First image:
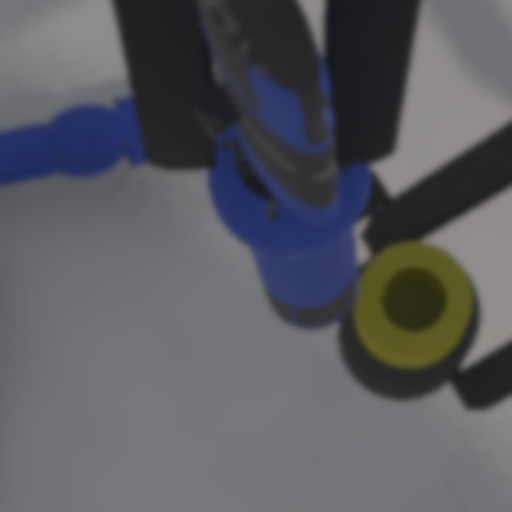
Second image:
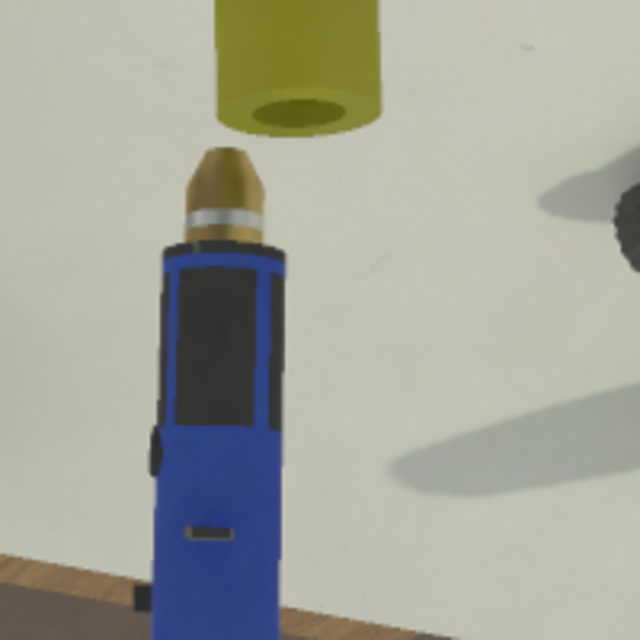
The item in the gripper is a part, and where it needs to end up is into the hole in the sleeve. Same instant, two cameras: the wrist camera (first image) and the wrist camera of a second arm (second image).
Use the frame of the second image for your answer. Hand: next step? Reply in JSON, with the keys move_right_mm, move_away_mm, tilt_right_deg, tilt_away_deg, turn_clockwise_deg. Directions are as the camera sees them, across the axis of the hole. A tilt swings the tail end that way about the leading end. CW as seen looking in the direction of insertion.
{"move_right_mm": 4.6, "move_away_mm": -7.4, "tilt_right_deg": 2, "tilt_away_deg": -1, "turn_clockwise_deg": 0}
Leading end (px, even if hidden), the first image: (314, 297)
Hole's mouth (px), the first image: (414, 299)
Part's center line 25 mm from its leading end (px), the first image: (302, 239)
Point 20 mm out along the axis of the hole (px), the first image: (426, 260)
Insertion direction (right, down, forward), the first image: [0.10, 0.01, 0.99]
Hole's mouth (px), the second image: (298, 113)
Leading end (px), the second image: (226, 152)
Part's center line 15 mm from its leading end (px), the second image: (220, 381)
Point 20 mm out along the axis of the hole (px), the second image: (306, 439)
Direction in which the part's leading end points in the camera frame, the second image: [0.03, -0.98, 0.19]
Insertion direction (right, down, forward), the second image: [0.00, -0.98, 0.21]
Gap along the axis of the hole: 0 mm
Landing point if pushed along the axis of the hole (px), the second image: (226, 149)
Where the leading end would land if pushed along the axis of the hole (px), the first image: (314, 297)
